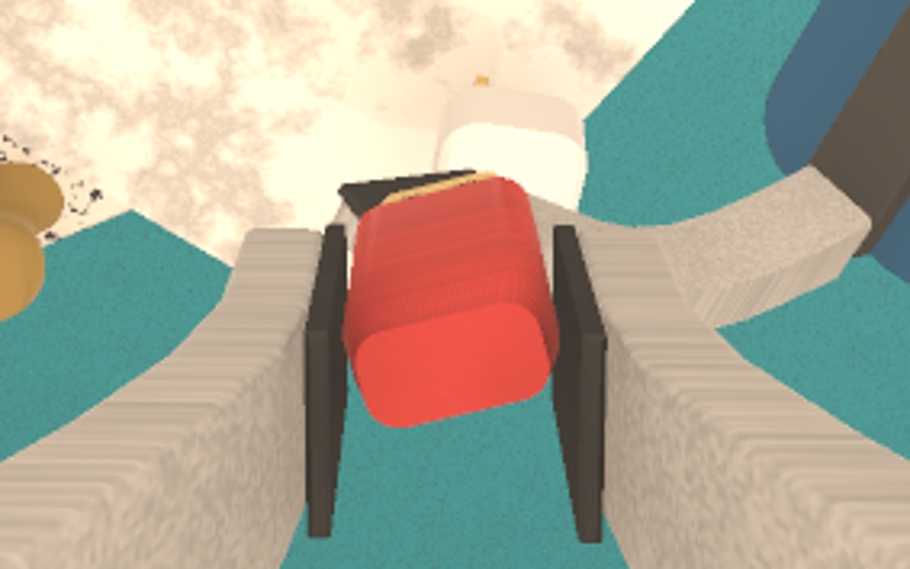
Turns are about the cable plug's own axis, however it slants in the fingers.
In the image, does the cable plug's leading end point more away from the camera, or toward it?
Away
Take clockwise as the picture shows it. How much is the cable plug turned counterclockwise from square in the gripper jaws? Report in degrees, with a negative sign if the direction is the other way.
14.7
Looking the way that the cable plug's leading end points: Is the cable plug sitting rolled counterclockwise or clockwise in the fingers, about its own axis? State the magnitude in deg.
14.7° counterclockwise
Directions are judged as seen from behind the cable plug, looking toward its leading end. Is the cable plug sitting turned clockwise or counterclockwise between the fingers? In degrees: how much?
14.7° counterclockwise
